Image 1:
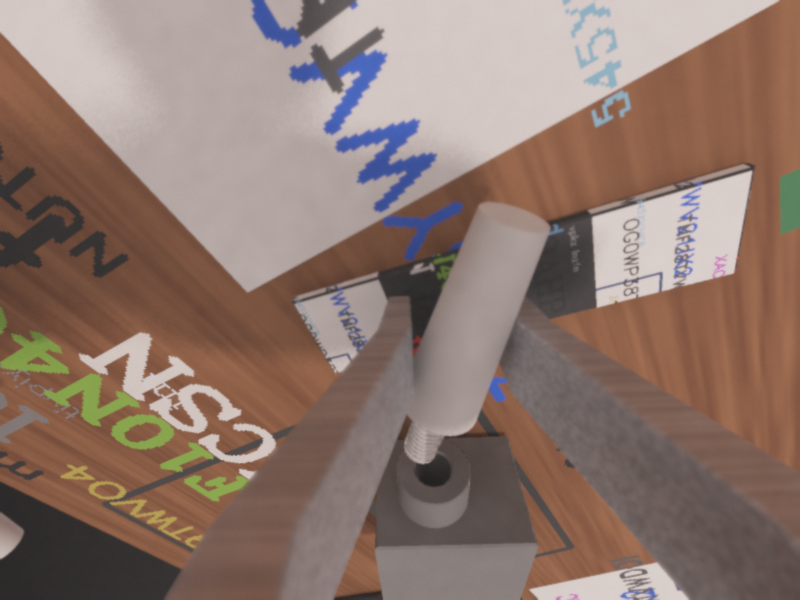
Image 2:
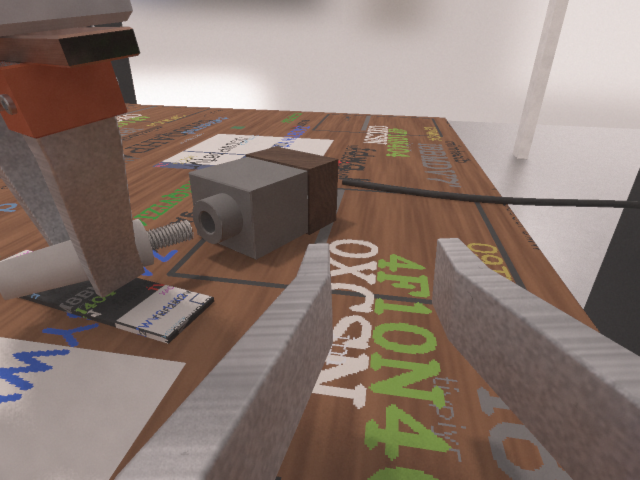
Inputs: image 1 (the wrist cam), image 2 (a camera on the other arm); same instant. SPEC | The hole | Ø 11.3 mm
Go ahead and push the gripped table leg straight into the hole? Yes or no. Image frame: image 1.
No. Swing the gripped table leg's rear end 15 deg left and 2 deg toward the camera, pivoting on its tip. Shift the gripped table leg 4.1 mm right and 2.3 mm away from the camera. Then push it straight in.
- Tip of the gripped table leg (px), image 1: (419, 449)
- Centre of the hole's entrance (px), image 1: (433, 467)
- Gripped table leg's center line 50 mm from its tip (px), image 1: (475, 312)
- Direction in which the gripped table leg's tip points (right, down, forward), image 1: [-0.22, 0.82, 0.53]
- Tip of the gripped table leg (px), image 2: (189, 229)
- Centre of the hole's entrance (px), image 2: (206, 222)
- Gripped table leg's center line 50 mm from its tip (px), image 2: (69, 263)
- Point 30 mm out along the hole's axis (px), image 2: (152, 243)
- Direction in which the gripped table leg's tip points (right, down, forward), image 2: [0.78, -0.29, 0.55]
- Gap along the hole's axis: 13.1 mm
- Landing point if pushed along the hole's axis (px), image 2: (211, 221)
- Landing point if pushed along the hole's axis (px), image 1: (420, 474)
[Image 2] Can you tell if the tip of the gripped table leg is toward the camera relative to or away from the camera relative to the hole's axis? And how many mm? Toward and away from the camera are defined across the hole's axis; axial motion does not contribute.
Toward, 4.7 mm
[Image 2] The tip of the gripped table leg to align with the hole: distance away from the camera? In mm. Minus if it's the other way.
+4.7
